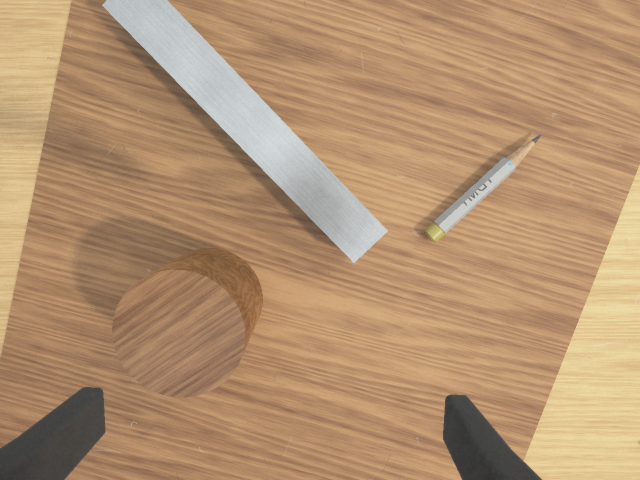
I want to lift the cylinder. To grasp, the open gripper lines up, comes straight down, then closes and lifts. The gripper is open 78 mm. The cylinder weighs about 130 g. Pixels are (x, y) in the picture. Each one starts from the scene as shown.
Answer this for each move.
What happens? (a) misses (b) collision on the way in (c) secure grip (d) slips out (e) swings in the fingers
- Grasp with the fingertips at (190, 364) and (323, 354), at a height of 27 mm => b
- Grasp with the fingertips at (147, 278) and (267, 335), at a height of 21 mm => c
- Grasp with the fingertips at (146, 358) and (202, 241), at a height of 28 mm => c
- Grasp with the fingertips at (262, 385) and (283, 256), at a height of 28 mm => a
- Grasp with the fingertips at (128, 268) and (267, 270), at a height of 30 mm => d
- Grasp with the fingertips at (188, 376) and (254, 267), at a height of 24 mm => c
